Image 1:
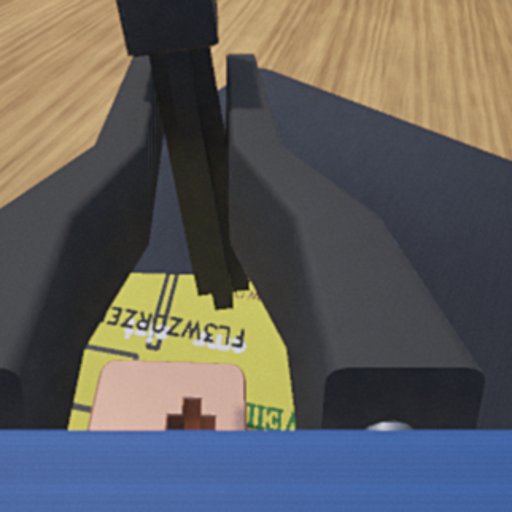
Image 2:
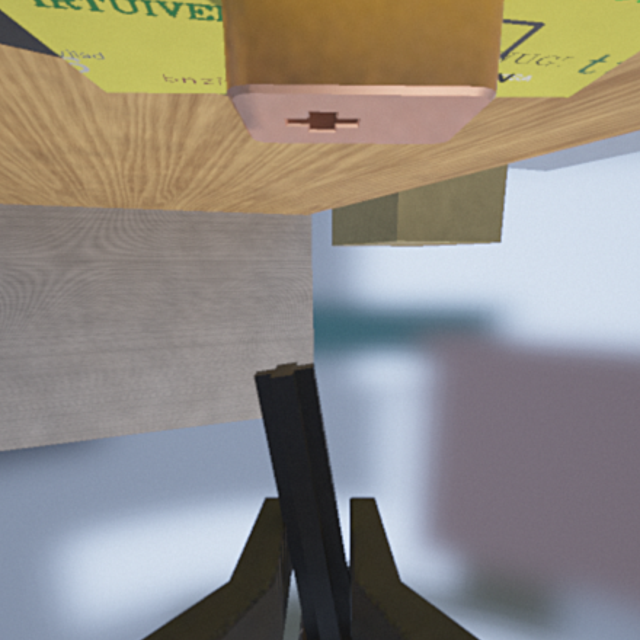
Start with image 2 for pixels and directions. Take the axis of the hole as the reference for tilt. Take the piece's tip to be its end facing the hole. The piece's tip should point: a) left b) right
b
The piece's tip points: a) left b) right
a
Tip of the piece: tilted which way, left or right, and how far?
9° to the left
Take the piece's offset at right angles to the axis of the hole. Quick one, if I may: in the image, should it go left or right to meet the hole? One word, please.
right
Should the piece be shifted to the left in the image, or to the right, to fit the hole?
It should be shifted to the right.
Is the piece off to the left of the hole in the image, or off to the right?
It's off to the left.
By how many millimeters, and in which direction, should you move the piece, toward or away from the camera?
2 mm toward the camera
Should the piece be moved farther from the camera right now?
No
